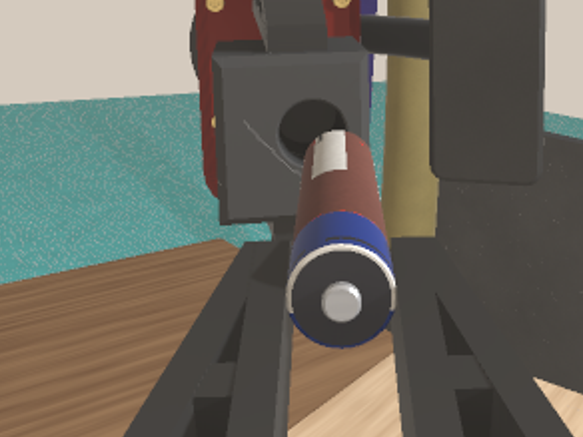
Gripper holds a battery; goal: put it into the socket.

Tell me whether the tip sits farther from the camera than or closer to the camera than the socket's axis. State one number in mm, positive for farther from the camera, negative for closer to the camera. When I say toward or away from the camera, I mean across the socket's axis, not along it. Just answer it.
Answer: 2.2
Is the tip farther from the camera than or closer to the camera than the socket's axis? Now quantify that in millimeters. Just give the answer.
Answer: 2.2 mm farther
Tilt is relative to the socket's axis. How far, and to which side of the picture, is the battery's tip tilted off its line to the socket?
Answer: 6° to the right
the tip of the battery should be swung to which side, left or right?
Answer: left
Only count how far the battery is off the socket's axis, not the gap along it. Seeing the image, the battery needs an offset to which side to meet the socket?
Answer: The left
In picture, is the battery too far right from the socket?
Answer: Yes
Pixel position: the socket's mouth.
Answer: (312, 134)
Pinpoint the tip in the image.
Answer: (338, 163)
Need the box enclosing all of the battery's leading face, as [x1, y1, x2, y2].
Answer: [305, 131, 371, 195]
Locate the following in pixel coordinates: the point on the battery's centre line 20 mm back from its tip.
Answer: (339, 209)
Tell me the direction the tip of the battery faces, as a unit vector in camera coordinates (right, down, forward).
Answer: [-0.02, -0.14, 0.99]
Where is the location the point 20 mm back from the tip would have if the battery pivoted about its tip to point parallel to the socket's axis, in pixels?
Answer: (356, 208)
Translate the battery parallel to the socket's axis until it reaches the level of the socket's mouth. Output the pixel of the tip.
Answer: (329, 141)
